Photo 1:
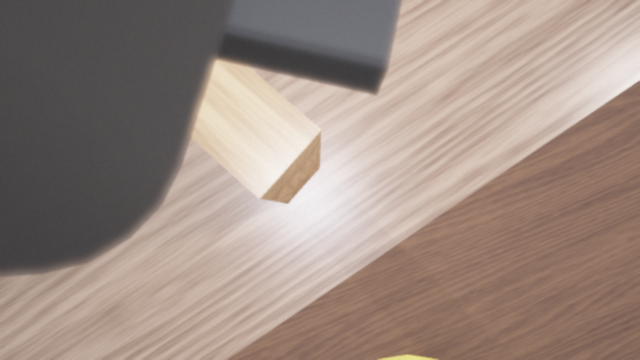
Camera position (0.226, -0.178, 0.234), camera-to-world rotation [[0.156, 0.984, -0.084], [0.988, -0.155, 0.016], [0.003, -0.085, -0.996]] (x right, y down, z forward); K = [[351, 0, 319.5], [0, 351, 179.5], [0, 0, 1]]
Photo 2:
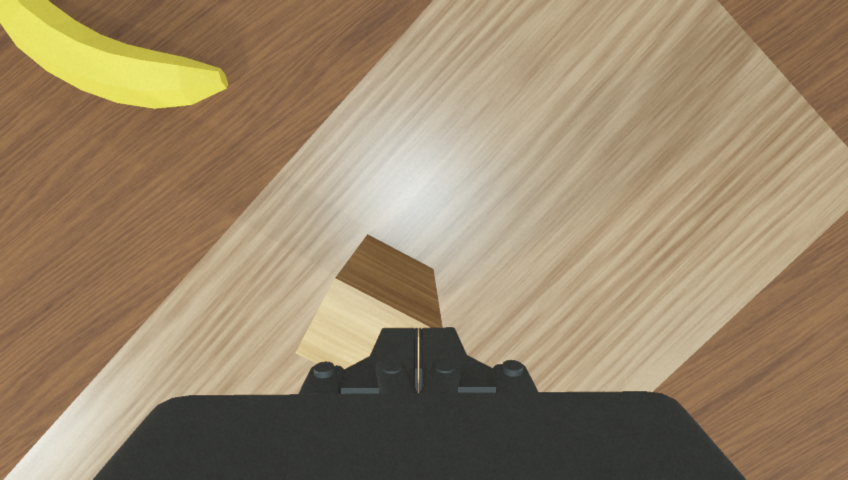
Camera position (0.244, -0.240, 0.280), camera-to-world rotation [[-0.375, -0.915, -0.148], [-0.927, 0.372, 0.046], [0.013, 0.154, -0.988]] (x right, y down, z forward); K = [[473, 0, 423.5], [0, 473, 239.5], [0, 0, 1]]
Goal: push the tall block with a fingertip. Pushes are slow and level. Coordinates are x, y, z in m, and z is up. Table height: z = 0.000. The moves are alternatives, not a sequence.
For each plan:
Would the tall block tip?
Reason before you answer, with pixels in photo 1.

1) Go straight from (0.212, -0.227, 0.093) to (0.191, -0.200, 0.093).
Center of mass: (266, 149)
Path: (193, 196) to (251, 134)
The push is 0.093 m up, and the edge of the base is 0.016 m past the center of mass.
Tipping takes table friction over about 0.2, and most tables have more.
Answer: Yes

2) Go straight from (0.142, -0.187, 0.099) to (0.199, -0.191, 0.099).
Center of mass: (266, 149)
Path: (262, 6) to (274, 147)
The push is 0.099 m up, and the edge of the base is 0.019 m past the center of mass.
Tipping takes table friction over about 0.2, and most tables have more.
Answer: Yes
